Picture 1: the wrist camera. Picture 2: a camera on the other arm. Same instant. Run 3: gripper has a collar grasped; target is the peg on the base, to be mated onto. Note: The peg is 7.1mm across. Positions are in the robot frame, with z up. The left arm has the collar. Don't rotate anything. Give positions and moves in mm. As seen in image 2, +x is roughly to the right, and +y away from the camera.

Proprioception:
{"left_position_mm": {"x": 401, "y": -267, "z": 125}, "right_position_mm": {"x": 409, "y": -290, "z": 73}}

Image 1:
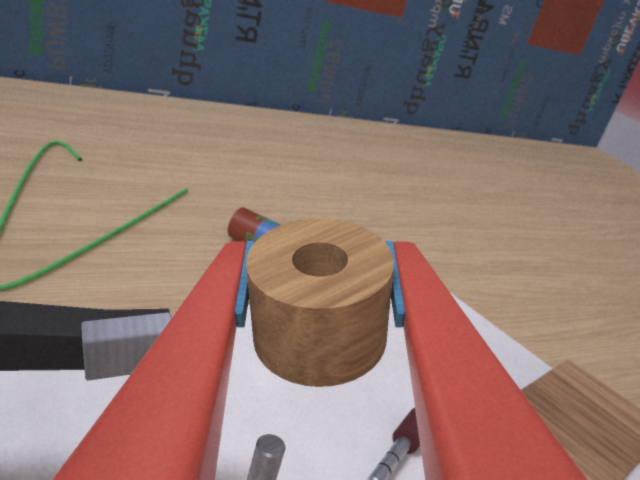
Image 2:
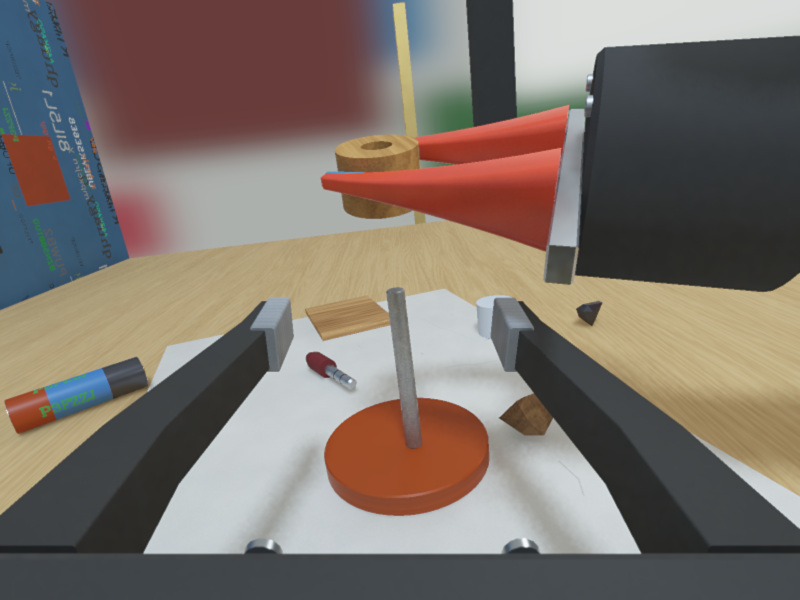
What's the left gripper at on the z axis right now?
125
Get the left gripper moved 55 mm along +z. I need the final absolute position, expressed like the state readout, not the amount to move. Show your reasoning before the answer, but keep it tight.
Now at {"x": 401, "y": -267, "z": 125}
Move by {"x": 0, "y": 0, "z": 55}
x: 401 + 0 = 401
y: -267 + 0 = -267
z: 125 + 55 = 180
Final answer: {"x": 401, "y": -267, "z": 180}
